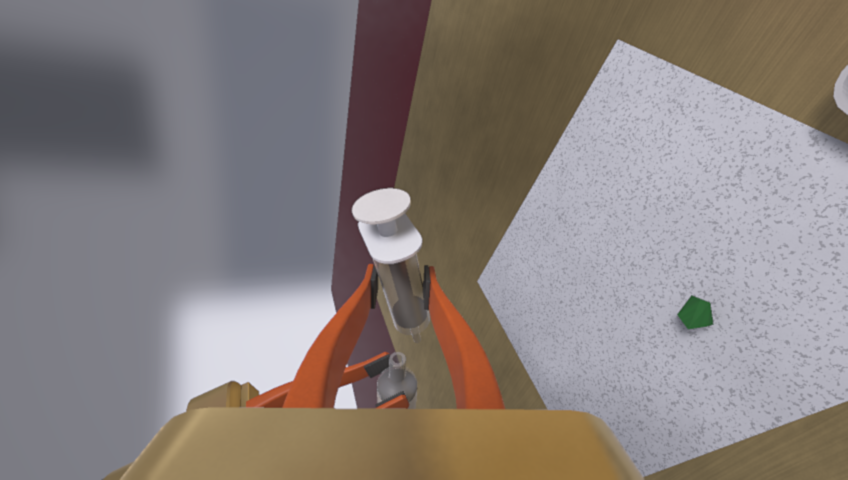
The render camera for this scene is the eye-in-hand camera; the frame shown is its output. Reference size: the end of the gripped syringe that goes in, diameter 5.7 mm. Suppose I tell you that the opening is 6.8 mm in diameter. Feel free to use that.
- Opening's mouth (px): (397, 358)
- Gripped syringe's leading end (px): (417, 340)
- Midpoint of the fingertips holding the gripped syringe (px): (401, 277)
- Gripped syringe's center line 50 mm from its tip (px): (402, 285)
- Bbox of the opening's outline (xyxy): [392, 354, 402, 363]
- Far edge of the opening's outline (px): (398, 354)
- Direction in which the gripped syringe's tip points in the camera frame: [0.15, 0.76, 0.63]
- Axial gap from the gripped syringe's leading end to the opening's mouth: 20.7 mm
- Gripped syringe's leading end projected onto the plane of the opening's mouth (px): (416, 360)
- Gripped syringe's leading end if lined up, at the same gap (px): (398, 338)
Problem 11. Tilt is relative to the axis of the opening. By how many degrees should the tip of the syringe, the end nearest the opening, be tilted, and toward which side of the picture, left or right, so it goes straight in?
12° to the left
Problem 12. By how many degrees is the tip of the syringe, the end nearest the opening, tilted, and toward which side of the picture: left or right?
12° to the right
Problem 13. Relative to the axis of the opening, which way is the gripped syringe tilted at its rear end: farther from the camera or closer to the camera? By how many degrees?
Closer, 3°
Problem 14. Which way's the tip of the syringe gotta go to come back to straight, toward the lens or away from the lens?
Toward
